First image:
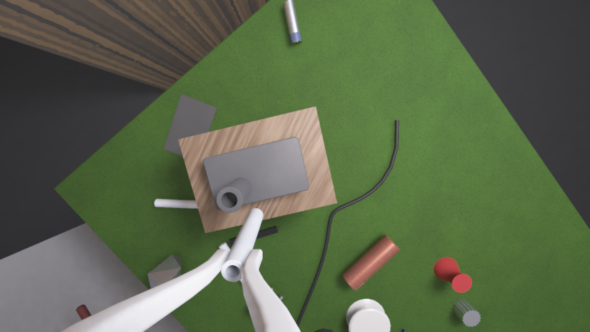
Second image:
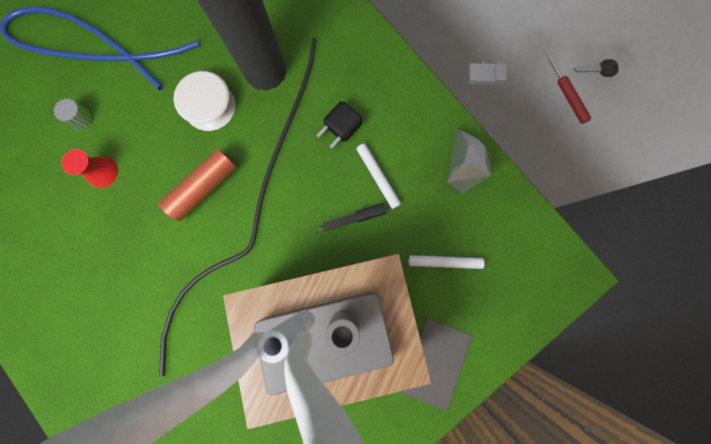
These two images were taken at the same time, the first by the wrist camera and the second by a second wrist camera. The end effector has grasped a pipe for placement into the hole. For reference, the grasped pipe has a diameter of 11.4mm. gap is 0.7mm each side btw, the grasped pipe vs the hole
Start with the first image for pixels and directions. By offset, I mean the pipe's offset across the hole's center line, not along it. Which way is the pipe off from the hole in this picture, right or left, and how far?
Right, 21.6 mm
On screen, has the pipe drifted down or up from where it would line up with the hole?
Down
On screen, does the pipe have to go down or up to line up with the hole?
Up
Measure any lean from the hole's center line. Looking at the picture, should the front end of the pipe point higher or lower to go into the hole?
lower
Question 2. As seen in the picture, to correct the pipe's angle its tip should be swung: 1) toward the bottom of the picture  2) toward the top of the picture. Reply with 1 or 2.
1
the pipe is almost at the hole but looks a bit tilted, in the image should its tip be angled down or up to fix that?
its tip should be angled down.
